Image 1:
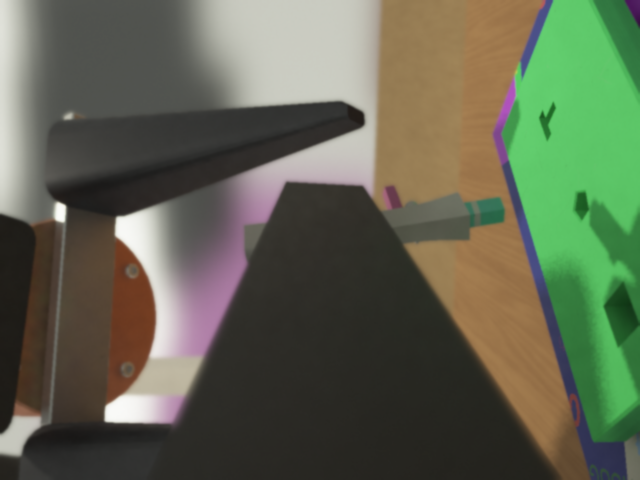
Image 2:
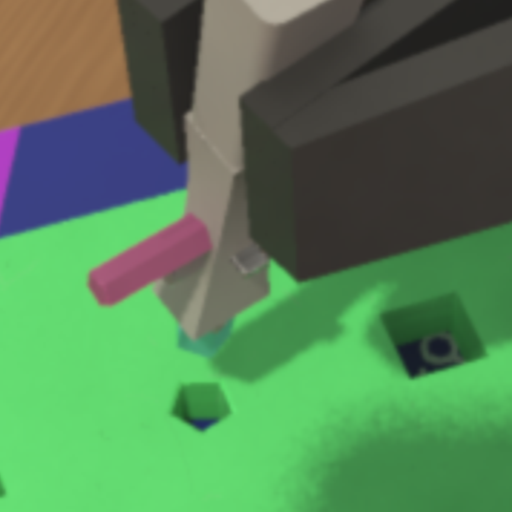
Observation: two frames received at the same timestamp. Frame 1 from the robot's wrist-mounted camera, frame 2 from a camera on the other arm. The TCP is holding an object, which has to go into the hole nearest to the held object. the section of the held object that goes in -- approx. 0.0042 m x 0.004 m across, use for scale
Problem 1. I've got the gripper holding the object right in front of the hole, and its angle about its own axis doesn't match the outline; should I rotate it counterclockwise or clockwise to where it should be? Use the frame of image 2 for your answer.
Rotate it 18° clockwise.
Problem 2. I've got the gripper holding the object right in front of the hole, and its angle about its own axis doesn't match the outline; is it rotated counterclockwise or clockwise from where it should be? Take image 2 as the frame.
It's rotated 18° counterclockwise from where it should be.
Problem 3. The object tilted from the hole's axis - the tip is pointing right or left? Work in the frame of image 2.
Left
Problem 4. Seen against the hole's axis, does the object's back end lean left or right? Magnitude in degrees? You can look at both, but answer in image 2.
7° right
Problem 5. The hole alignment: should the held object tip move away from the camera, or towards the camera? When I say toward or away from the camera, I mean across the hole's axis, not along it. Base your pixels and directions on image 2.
Away
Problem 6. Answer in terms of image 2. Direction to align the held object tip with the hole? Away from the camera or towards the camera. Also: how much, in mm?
2.1 mm away
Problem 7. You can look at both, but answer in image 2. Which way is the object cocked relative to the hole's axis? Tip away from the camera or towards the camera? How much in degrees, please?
7° away
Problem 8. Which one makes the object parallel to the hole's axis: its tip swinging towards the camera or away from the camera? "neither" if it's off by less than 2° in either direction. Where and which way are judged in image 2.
Towards
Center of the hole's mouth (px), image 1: (580, 205)
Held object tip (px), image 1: (501, 209)
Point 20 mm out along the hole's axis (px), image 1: (457, 205)
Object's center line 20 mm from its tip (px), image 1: (379, 229)
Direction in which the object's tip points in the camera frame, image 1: [0.99, -0.16, 0.00]
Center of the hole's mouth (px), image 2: (201, 403)
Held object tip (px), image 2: (200, 334)
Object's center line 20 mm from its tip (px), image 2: (238, 182)
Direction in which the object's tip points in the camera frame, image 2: [-0.17, 0.38, 0.91]
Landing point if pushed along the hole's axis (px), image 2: (201, 425)
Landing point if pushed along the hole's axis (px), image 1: (574, 209)
